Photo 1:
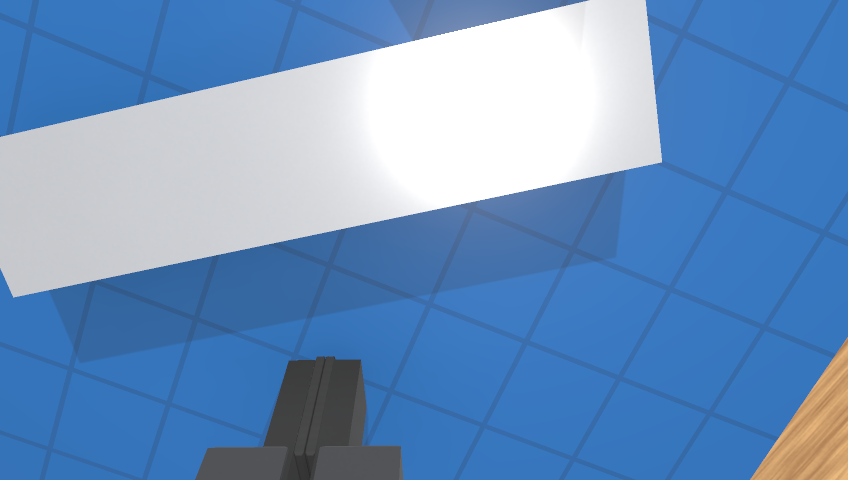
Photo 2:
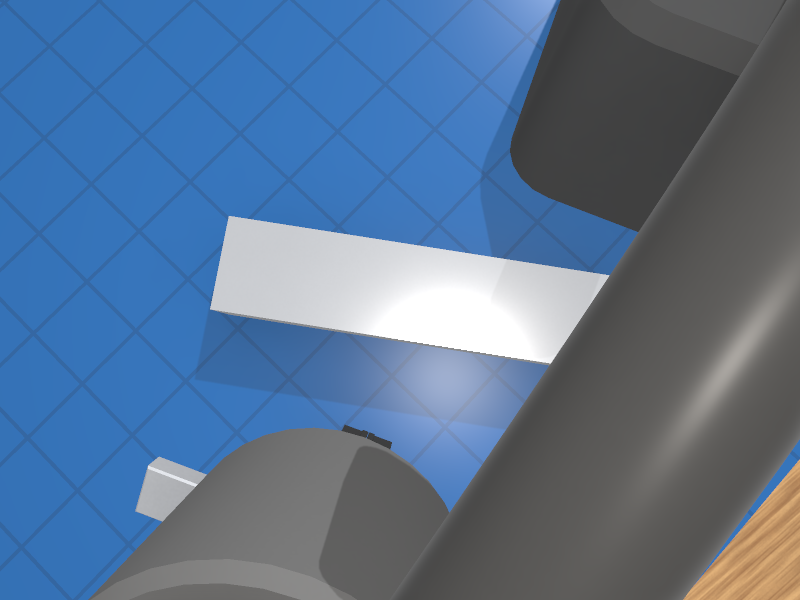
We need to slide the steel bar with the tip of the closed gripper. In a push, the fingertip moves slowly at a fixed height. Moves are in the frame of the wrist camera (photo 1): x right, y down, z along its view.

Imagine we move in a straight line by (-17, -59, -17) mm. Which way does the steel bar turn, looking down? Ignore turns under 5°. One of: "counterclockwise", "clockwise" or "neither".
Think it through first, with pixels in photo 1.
The push goes from (329, 379) to (240, 137).
In photo 1, it goes mostly up.
The center of mass is at (312, 149). Projected to the push's height, it's at (316, 147).
The push's line passes left of the center of mass.
Pushing up, left of the center of mass, turns it clockwise.
Answer: clockwise
